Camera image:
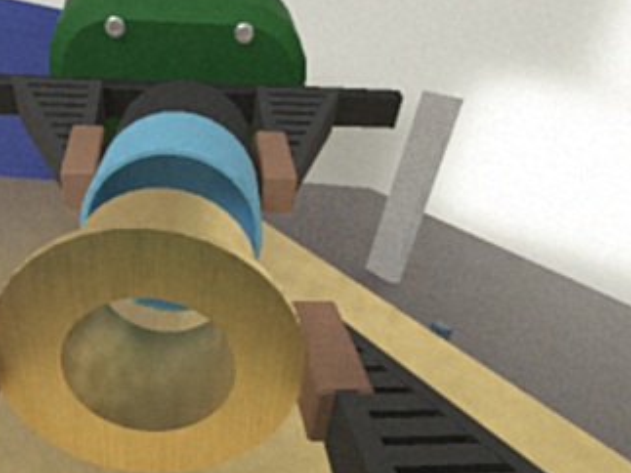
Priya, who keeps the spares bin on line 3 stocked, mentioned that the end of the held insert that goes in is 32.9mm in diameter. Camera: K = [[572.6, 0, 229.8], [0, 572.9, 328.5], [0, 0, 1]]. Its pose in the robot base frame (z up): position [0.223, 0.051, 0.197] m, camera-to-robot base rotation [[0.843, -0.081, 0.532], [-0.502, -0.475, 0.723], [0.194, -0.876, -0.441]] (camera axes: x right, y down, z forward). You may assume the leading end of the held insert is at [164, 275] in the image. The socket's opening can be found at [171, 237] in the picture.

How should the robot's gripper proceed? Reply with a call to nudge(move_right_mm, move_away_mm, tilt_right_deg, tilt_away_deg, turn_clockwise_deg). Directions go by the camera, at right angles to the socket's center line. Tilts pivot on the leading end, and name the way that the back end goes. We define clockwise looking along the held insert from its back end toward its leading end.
nudge(0.2, 0.1, 0, 0, 0)
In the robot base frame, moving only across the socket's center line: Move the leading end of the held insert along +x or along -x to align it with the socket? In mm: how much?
+x, 0.2 mm
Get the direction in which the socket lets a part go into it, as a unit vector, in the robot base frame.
[0.47, 0.87, 0.16]
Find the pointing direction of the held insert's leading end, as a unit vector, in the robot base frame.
[0.47, 0.87, 0.16]
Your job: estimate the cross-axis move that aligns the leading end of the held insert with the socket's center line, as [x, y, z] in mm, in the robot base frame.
[0.2, -0.1, -0.1]
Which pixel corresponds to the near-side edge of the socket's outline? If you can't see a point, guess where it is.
[184, 155]
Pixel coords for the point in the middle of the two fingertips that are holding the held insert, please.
[150, 325]
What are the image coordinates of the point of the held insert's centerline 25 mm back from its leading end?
[149, 366]
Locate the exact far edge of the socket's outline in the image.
[161, 306]
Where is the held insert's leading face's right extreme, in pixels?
[254, 290]
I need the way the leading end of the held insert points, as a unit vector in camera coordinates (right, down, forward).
[-0.01, -0.59, 0.81]
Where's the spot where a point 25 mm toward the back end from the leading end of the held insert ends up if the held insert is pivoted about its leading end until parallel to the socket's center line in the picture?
[150, 366]
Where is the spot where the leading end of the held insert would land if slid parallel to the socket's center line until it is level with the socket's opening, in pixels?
[170, 237]
